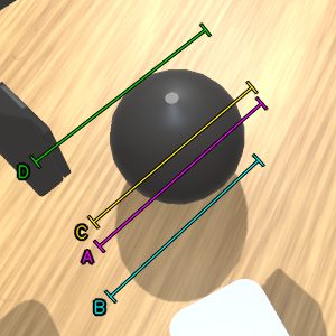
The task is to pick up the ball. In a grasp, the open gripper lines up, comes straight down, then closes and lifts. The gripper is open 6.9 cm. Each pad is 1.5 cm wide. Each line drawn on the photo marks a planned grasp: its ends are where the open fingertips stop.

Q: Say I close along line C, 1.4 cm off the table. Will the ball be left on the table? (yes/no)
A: no
